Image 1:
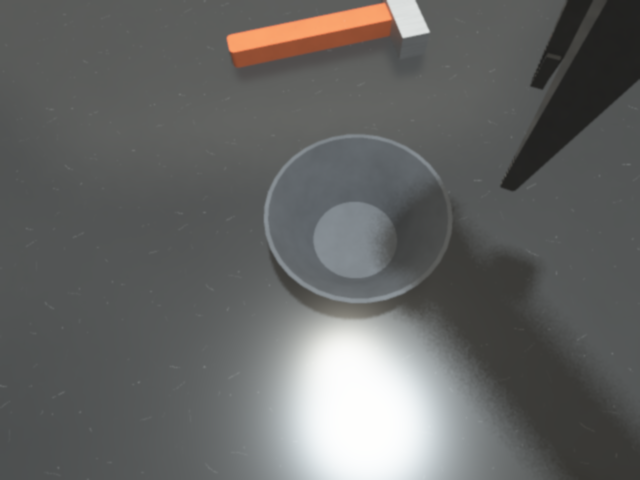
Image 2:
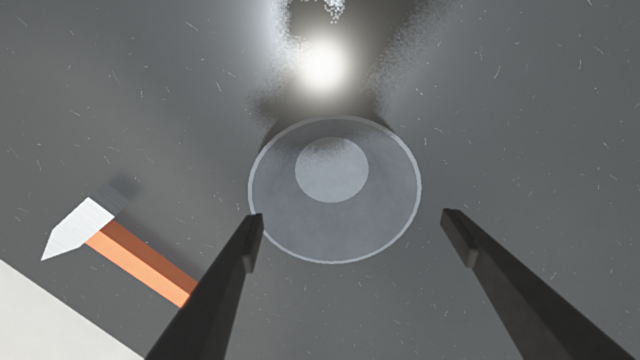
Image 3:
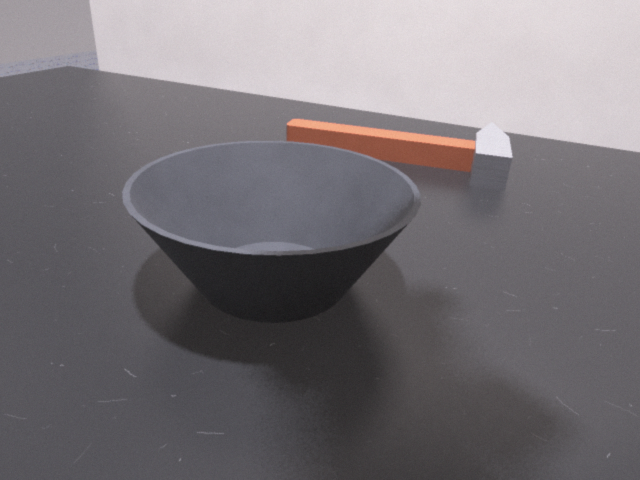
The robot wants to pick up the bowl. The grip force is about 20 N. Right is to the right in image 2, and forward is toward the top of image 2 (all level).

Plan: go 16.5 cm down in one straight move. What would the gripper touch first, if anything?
Nothing
